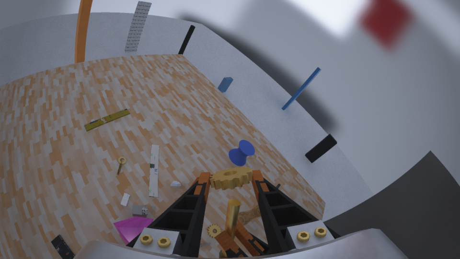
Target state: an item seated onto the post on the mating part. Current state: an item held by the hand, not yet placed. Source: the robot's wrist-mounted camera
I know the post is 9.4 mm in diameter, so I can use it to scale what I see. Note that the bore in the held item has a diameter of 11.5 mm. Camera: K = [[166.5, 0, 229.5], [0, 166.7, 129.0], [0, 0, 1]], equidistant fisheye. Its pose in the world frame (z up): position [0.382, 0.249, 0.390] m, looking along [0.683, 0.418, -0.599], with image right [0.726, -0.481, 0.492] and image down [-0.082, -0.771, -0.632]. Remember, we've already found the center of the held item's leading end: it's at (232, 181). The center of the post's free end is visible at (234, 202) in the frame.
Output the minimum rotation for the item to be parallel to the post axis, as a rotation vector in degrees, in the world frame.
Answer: [18, 4, -4]
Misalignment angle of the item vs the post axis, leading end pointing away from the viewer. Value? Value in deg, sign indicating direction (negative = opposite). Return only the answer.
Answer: -8
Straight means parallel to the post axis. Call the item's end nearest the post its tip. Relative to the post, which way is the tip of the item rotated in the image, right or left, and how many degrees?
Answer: Right, 17 degrees
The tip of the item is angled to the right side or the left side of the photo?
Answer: It is angled to the right side.
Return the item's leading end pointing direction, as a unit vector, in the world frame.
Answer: [0.07, -0.84, -0.54]
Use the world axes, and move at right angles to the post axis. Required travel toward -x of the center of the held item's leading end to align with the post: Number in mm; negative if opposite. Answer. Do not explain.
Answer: +11.1
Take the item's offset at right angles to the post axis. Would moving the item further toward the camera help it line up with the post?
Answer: Yes
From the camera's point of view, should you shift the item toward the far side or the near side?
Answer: The near side
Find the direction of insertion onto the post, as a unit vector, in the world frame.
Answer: [-0.03, -0.63, -0.77]
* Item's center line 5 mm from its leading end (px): (230, 175)
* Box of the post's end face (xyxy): [227, 198, 240, 206]
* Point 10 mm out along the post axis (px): (235, 191)
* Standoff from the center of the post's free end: 7.9 mm
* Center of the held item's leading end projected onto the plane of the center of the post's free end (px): (231, 189)
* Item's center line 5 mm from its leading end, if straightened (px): (232, 175)
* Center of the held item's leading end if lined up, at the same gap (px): (235, 193)
